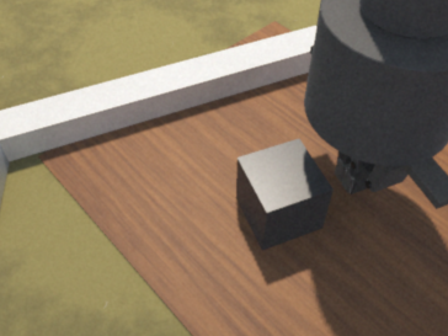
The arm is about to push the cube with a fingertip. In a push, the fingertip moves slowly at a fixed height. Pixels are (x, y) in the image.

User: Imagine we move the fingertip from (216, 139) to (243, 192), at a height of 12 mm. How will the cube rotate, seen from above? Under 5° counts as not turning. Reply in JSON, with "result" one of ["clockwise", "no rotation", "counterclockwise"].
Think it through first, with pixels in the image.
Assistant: In the image, it goes mostly down.
The center of mass is at (281, 193). Projected to the push's height, it's at (279, 201).
The push's line passes left of the center of mass.
Pushing down, left of the center of mass, turns it counterclockwise.
Answer: {"result": "counterclockwise"}
